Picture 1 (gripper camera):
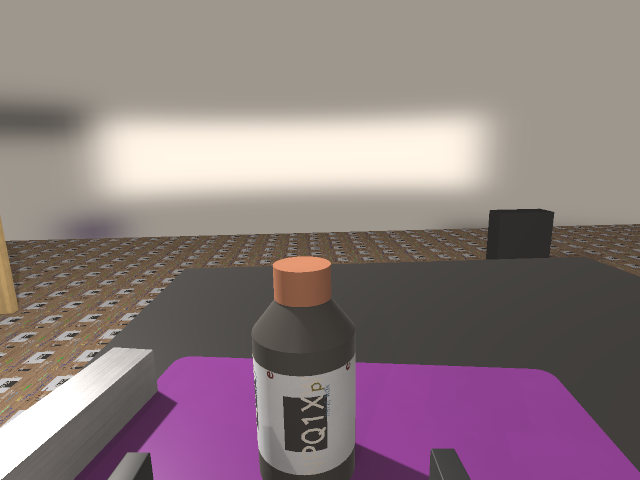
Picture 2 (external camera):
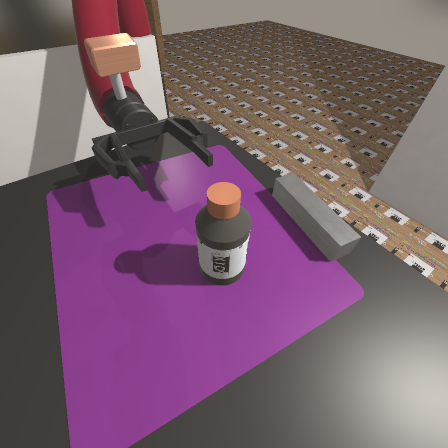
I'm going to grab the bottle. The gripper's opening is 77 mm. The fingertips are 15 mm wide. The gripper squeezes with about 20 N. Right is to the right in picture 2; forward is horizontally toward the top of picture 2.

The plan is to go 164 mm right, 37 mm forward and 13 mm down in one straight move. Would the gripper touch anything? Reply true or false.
false
